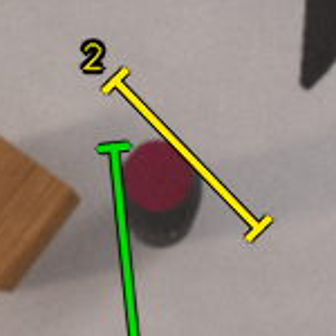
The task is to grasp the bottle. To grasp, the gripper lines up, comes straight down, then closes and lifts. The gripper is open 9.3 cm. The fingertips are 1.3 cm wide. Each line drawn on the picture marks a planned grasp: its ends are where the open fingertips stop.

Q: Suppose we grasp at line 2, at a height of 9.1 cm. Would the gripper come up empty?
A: Yes.
